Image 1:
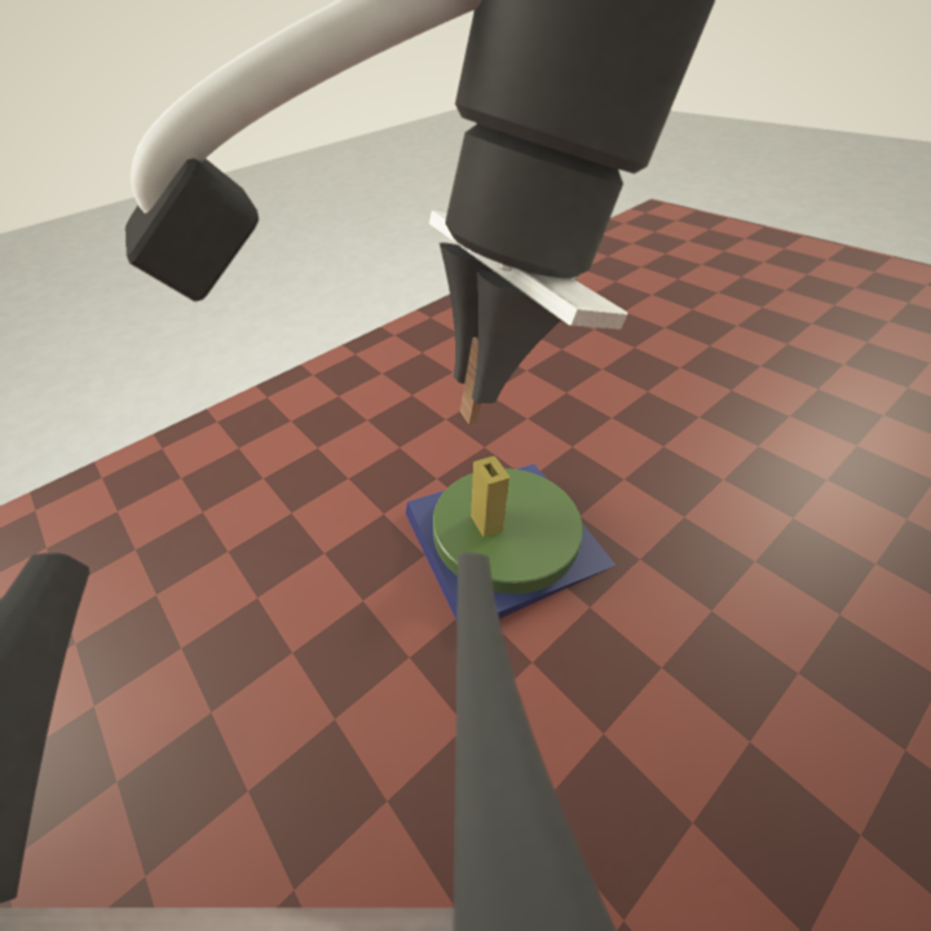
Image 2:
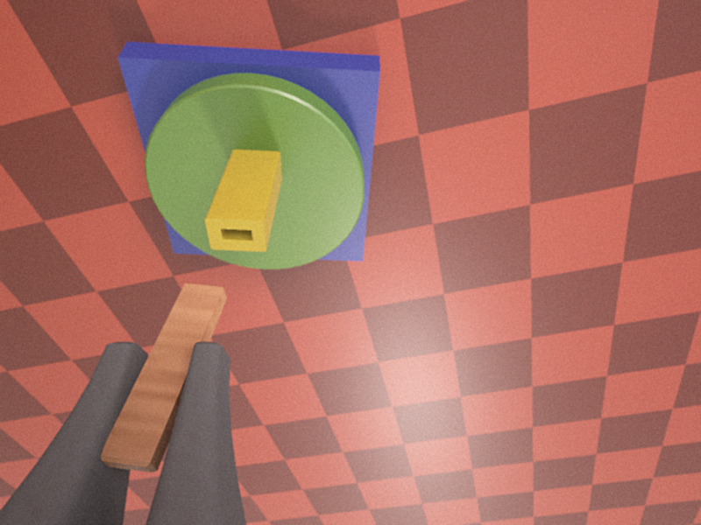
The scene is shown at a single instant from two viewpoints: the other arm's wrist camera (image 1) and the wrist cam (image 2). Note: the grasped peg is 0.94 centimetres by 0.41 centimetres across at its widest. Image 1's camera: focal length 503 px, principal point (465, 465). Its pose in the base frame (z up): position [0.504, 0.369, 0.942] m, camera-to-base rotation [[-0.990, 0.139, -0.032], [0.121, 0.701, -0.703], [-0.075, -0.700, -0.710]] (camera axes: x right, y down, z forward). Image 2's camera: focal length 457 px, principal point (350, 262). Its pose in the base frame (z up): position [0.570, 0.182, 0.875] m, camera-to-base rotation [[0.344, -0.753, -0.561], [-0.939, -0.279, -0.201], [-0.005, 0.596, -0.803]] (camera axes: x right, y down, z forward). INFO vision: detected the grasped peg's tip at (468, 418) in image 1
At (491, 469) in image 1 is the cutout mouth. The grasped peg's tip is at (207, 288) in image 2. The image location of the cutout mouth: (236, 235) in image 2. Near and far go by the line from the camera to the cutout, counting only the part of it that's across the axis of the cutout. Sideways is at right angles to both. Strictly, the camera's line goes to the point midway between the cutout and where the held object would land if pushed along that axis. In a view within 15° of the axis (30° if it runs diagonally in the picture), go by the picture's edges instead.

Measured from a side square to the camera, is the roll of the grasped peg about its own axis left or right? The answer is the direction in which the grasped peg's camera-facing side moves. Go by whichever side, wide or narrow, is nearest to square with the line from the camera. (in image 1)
right

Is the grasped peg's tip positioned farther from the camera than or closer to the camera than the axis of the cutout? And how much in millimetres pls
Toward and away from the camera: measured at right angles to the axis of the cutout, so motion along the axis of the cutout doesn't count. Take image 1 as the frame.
4.9 mm closer

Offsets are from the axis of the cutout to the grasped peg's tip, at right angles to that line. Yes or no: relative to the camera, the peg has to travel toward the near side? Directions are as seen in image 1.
No

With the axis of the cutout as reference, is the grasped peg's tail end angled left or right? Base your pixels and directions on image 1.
right

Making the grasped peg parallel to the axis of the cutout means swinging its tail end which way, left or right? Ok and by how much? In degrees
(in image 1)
7° left

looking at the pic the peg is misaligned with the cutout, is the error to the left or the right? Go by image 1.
to the left

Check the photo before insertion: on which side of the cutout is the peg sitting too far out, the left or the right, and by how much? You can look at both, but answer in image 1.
The left, 12.9 mm

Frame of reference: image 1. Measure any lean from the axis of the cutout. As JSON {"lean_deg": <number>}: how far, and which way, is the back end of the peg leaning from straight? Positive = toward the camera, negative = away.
{"lean_deg": 4}

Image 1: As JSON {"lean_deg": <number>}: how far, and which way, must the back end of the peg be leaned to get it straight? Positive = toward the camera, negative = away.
{"lean_deg": -4}
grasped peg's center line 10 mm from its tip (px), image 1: (471, 401)
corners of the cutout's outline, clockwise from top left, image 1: (483, 464), (491, 462), (499, 474), (491, 476)
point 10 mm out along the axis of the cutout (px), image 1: (492, 455)
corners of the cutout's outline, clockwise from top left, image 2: (220, 229), (251, 230), (252, 241), (222, 240)
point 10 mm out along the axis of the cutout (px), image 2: (230, 256)
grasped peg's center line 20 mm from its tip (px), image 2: (174, 361)
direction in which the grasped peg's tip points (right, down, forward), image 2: [0.13, -0.72, 0.68]
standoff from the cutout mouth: 36.5 mm
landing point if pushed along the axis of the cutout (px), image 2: (236, 200)
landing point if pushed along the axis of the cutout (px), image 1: (466, 474)

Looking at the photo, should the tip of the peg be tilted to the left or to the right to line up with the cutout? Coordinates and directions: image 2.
To the left.

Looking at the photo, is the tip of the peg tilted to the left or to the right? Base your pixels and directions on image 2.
To the right.
